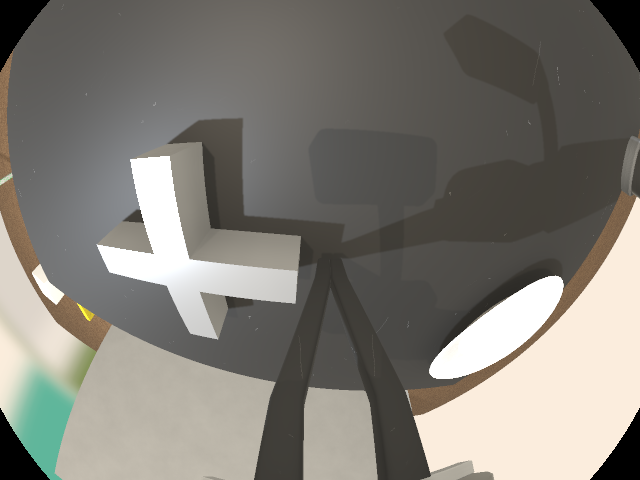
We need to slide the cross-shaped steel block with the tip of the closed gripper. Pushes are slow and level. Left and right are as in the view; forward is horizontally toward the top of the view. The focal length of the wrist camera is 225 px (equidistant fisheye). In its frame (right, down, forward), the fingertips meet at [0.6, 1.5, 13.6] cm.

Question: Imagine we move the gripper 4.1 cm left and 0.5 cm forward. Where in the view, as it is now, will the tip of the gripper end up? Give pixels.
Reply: [262, 259]

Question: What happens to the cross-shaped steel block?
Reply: It slides along with almost no turn.
